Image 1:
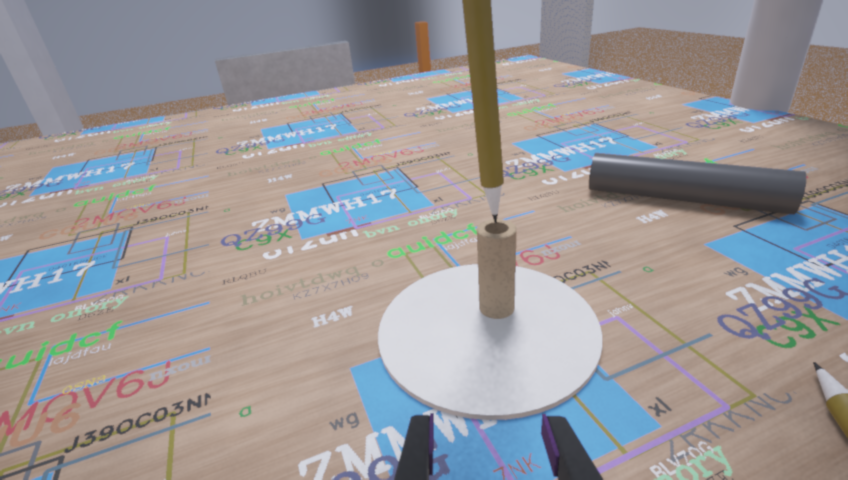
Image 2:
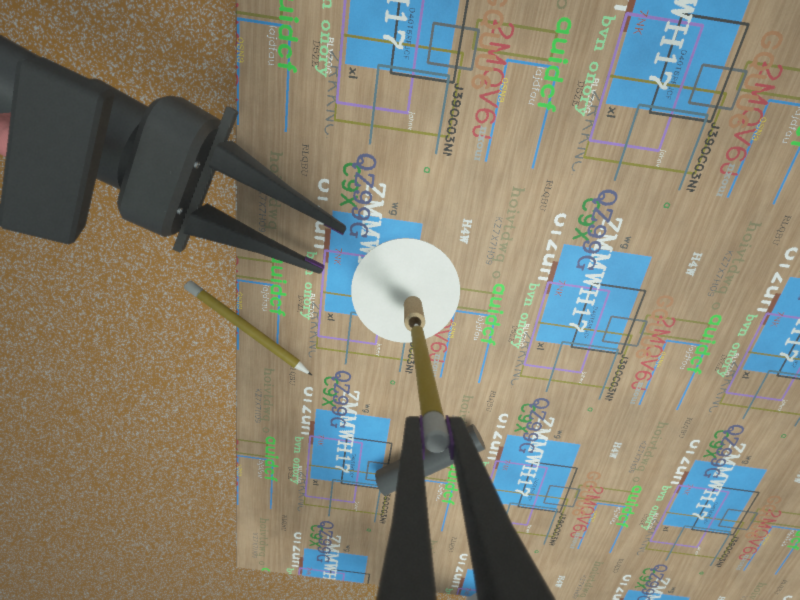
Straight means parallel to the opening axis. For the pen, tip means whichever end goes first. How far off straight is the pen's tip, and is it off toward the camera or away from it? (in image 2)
4.3°, away from the camera
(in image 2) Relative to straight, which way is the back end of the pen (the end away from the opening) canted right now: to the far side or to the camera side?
Camera side
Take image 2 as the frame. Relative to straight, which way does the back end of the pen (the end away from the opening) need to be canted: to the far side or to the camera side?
Far side
